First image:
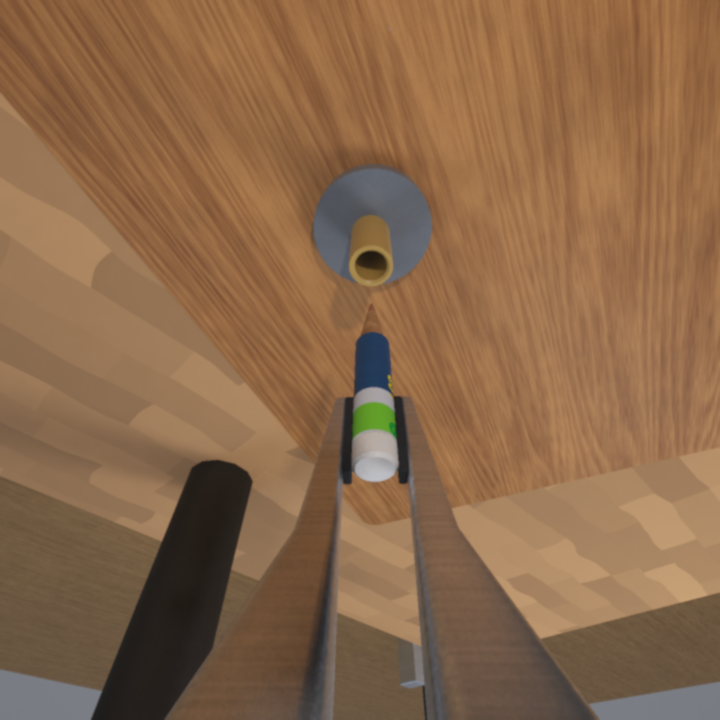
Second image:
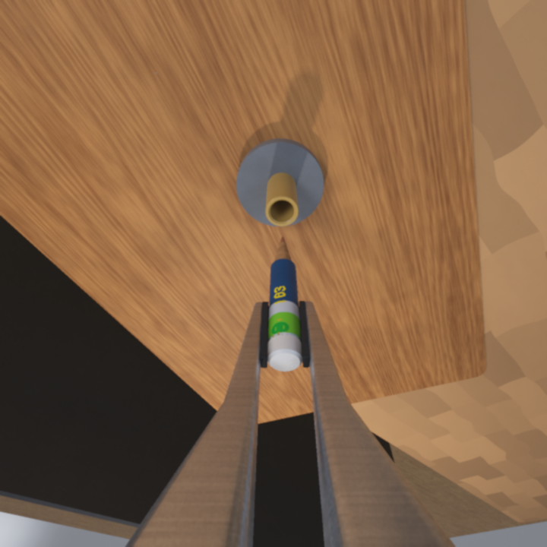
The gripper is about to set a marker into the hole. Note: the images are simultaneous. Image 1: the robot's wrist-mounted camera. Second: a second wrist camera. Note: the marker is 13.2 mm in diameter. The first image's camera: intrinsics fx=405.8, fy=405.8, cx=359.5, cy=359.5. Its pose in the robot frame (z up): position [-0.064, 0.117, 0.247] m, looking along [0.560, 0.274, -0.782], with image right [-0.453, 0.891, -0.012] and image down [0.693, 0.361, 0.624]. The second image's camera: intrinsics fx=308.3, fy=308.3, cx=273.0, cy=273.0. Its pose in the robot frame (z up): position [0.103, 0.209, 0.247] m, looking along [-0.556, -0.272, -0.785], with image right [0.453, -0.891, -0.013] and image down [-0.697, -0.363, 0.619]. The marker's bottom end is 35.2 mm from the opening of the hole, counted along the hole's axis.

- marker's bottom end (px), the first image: (371, 304)
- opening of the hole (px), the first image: (370, 266)
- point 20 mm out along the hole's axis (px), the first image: (371, 285)
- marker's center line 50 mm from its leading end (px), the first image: (373, 378)
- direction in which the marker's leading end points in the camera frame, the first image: [0.01, -0.62, 0.78]
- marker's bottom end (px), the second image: (282, 237)
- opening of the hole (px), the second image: (282, 212)
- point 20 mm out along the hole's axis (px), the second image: (282, 226)
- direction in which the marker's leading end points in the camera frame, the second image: [0.01, -0.62, 0.79]
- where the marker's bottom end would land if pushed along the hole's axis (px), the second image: (282, 210)
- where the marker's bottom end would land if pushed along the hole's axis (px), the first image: (370, 269)
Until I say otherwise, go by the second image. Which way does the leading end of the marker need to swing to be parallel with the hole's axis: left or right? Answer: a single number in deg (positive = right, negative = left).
0
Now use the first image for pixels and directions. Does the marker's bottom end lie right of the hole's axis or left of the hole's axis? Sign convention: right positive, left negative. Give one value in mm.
0
